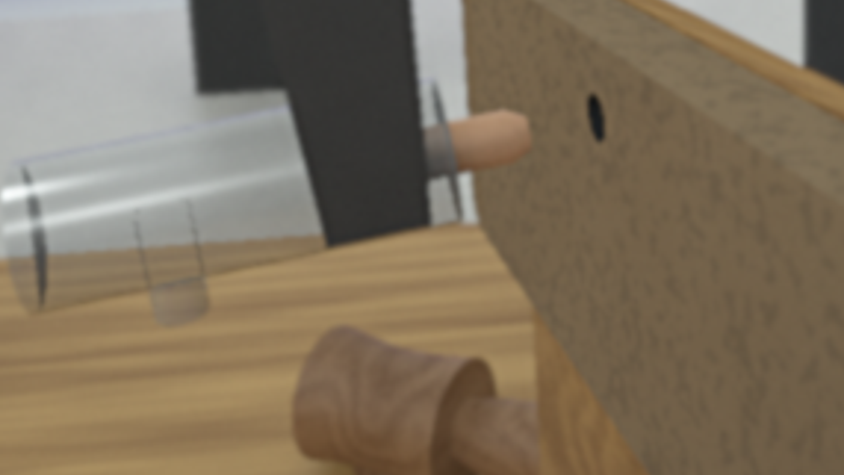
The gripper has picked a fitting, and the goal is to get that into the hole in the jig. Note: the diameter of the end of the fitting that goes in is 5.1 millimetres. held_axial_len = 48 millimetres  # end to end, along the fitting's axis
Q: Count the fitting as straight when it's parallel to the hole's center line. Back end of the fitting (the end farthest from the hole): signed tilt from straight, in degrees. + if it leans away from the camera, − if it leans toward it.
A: 7°
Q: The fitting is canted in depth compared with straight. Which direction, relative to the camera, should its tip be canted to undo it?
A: Away from the camera
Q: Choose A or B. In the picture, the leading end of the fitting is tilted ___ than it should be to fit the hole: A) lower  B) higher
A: B
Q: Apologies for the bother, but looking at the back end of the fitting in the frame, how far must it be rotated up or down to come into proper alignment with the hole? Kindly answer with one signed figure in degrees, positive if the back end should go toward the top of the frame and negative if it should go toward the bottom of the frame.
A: +4°
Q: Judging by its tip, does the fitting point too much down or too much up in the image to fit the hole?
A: up
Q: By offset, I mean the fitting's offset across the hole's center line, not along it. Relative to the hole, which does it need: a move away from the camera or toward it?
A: away
